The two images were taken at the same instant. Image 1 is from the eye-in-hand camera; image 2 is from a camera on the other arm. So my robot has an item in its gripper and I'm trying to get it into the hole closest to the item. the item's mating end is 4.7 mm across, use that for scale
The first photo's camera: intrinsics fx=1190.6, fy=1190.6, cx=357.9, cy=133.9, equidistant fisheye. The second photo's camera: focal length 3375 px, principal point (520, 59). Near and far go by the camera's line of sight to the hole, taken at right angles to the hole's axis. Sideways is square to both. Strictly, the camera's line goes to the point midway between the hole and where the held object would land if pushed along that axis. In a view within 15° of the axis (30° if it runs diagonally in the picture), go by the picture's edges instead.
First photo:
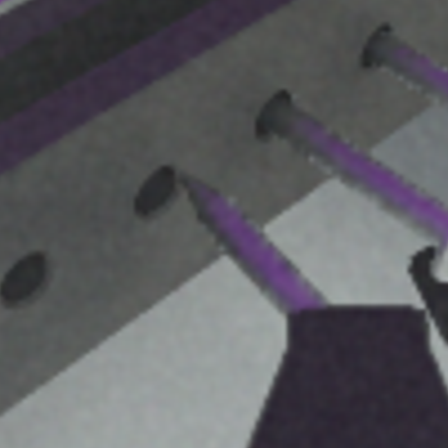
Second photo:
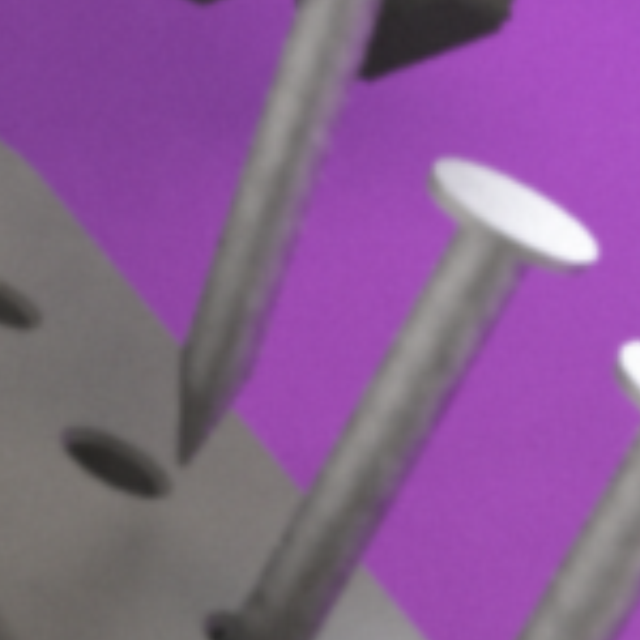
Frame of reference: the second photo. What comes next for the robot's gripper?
Swing the item's back end 10 deg to the right, pivoting on its tip. Move the item 3.6 mm to the left. Then push it straight in.
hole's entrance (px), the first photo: (159, 193)
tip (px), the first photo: (181, 173)
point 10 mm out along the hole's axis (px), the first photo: (217, 238)
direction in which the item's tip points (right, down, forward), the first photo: [-0.65, -0.62, 0.43]
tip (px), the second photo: (182, 464)
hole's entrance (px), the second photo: (116, 462)
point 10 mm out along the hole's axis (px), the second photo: (190, 329)
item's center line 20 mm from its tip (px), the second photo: (281, 173)
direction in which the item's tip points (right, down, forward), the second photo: [-0.33, 0.92, 0.23]
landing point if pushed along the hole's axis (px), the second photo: (169, 488)
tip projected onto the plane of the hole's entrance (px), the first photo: (171, 166)
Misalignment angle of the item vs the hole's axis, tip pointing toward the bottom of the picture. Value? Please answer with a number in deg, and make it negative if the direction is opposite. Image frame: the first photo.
-9
